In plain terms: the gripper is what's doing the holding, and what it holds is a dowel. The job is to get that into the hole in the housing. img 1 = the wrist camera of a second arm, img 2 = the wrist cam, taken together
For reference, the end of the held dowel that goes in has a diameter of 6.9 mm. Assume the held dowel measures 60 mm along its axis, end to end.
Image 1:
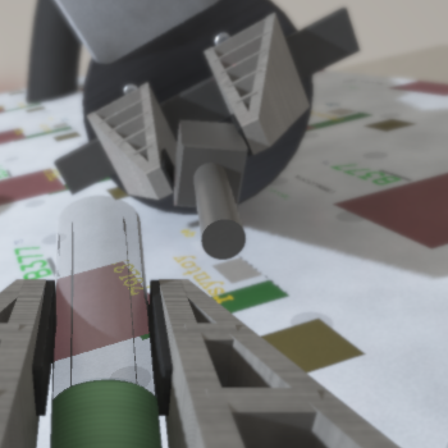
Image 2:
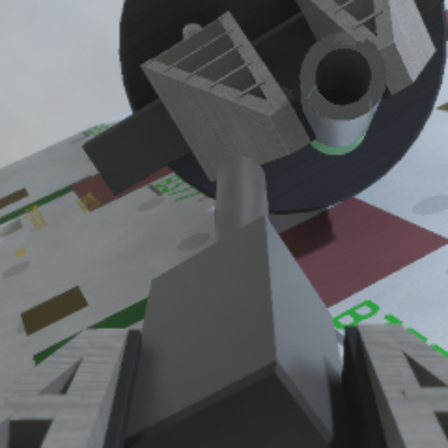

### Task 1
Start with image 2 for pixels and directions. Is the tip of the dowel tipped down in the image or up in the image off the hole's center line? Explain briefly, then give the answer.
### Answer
Tip at [241, 180]
50 mm back along its center line: [244, 386]
If it were straight, that would be at [182, 121]
The difference has a component of 264.9 px down in the image
At about 12.06 px/mm, that's 264.9 / 12.06 = 22.0 mm
Its rear end leans asin(22.0 / 50) = 26° that way, so its tip points up in the image
So: Up
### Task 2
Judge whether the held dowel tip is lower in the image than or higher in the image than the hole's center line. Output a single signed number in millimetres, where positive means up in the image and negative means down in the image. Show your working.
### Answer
Tip at [241, 180], hole at [343, 76]
Gap along the axis ≈ 1.7 mm
Pushed straight in, it lands at [242, 181]
Its miss has a component of 103.5 px down in the image
Scale that way ≈ 7.11 px/mm
Offset = 103.5 / 7.11 = 14.6 mm
So: -14.6
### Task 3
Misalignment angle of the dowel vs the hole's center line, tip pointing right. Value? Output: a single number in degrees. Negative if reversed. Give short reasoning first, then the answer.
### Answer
Tip at [241, 180]
50 mm back along its center line: [244, 386]
If it were straight, that would be at [182, 121]
The difference has a component of 52.8 px right
At about 11.95 px/mm, that's 52.8 / 11.95 = 4.4 mm
Its rear end leans asin(4.4 / 50) = 5° that way, so its tip points left
So: -5
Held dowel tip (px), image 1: [223, 240]
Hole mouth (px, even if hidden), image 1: [98, 225]
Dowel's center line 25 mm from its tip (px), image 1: [212, 191]
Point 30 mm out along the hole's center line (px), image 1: [94, 104]
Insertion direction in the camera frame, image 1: [0.03, 0.80, -0.61]
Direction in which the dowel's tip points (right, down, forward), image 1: [-0.11, 0.46, -0.88]
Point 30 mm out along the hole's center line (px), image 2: [353, 12]
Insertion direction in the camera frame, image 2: [0.07, -0.08, 0.99]
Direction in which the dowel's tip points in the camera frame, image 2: [-0.03, -0.51, 0.86]
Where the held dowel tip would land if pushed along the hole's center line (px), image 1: [225, 248]
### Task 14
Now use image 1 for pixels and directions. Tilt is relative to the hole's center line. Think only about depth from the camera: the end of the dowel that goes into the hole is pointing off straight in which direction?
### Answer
Toward the camera
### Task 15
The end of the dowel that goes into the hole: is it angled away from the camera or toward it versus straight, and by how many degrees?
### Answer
Toward the camera, 26°
